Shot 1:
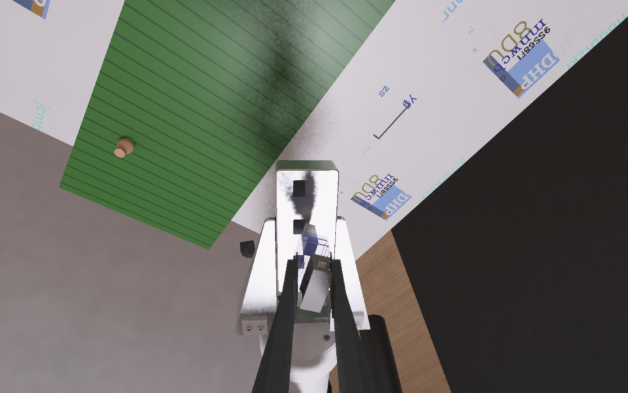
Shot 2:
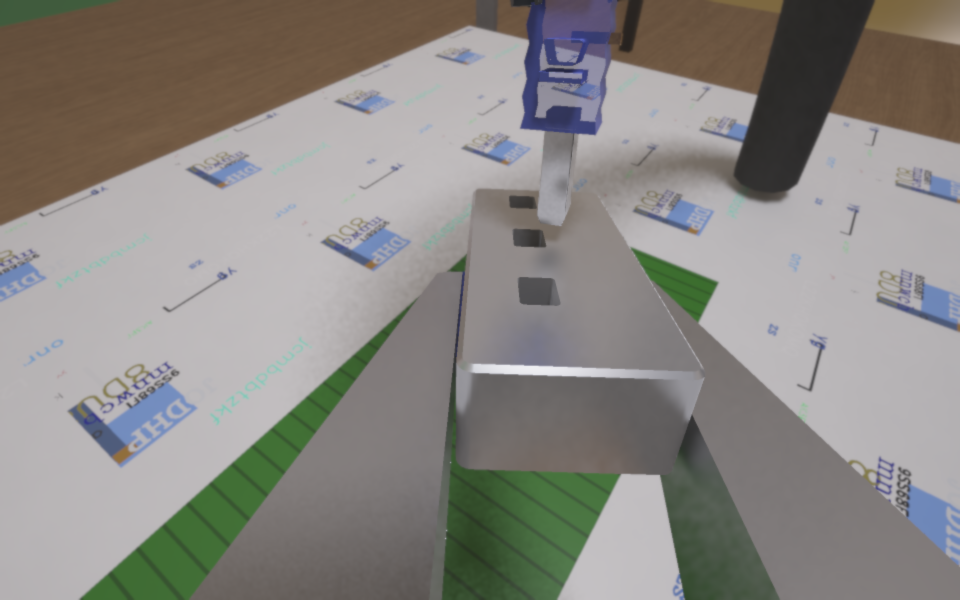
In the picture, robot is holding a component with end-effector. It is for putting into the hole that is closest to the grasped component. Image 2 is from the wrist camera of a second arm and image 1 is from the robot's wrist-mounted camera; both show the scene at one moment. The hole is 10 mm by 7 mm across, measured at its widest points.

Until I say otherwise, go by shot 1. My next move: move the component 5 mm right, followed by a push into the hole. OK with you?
No. That move goes the wrong way. Twist the component 16 degrees counterclockwise, as seen from its back end. Shift the component 5 mm left. Then guide it straight in.
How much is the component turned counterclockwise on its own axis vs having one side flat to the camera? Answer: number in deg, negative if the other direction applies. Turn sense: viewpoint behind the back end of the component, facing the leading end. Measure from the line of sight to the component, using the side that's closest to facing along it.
-24
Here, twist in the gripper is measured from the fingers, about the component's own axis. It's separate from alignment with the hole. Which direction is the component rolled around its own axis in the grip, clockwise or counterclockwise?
Clockwise
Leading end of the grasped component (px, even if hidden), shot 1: (308,229)
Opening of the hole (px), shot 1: (299,226)
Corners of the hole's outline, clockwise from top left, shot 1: (293,219), (305,219), (304,234), (293,234)
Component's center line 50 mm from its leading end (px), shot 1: (315,280)
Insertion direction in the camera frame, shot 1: [-0.09, -0.35, 0.93]
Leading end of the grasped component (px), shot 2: (553,219)
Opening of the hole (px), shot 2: (528,237)
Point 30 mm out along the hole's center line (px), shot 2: (542,91)
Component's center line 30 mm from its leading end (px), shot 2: (569,66)
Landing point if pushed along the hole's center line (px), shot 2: (550,237)
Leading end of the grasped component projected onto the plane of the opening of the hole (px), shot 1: (307,225)
